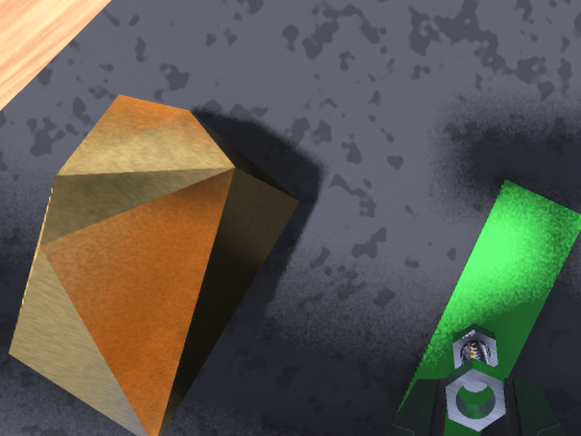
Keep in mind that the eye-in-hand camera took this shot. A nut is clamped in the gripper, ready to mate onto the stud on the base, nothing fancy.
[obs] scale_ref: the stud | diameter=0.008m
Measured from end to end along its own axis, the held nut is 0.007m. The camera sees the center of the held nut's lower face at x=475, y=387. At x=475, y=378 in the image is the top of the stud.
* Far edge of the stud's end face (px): x=475, y=393
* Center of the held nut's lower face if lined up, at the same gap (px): x=475, y=399
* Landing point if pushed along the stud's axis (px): x=475, y=368
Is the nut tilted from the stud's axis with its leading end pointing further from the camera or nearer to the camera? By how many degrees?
0°
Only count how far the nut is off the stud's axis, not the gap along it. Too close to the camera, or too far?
Too close.
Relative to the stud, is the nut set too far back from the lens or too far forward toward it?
Too far forward toward the lens, 3.0 mm.
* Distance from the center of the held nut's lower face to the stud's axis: 0.30 cm
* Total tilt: 0°
